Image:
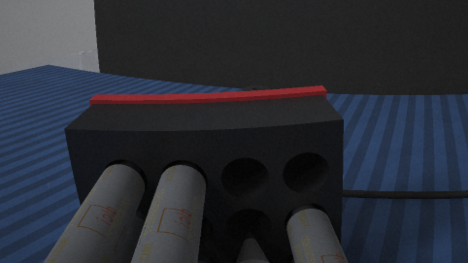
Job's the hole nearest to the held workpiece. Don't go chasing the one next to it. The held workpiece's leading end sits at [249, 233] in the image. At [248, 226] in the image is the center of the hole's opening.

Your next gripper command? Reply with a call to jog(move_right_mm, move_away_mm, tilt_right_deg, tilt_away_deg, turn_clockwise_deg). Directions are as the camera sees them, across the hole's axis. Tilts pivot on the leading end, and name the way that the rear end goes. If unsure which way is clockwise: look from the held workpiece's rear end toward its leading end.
jog(0.0, 0.1, 0, 0, 0)
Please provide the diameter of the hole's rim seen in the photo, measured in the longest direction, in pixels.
45 px
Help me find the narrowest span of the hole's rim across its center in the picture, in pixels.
34 px
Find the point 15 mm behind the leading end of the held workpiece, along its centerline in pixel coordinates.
[251, 255]
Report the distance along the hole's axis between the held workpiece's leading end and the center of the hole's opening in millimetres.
5.2 mm
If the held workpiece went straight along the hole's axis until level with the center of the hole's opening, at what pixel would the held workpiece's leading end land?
[248, 226]
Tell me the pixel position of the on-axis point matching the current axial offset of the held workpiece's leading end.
[249, 233]
